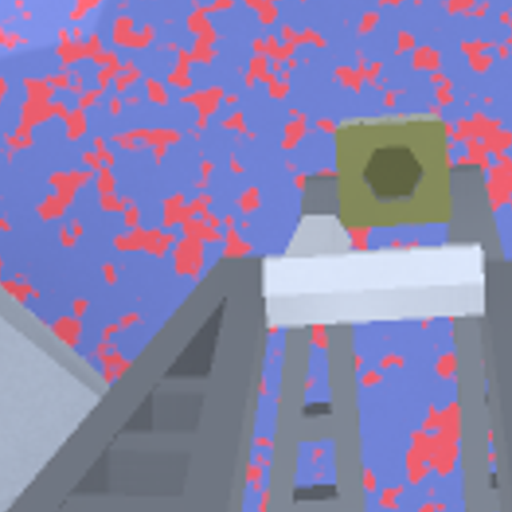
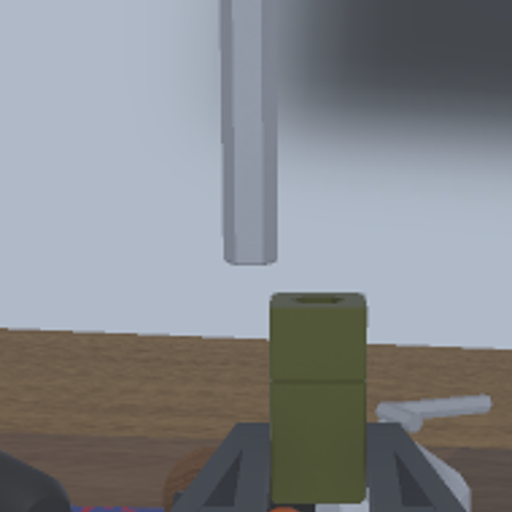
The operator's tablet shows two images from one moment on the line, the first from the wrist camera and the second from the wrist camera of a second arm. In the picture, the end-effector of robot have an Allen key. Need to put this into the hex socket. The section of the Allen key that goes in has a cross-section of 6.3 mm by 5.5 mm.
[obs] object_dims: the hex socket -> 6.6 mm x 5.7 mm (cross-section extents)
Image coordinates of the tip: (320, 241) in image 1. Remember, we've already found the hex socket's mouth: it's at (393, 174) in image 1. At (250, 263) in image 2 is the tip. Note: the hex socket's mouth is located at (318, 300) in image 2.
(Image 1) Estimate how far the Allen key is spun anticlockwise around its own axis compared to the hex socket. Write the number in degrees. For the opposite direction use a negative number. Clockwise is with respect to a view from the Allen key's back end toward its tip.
-0.3
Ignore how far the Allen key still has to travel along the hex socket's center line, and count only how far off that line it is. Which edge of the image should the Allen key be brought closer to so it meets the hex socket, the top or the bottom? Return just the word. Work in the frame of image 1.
top
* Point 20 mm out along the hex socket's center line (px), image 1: (394, 187)
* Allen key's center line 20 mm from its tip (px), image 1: (314, 262)
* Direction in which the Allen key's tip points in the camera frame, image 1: [0.01, -0.08, 1.00]
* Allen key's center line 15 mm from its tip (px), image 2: (249, 130)
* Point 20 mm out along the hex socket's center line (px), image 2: (318, 130)
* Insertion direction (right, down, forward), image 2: [0.00, 0.98, 0.21]
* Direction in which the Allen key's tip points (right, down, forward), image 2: [0.00, 0.98, 0.21]
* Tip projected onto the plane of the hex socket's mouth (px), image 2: (251, 308)
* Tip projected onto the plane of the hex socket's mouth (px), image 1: (321, 236)
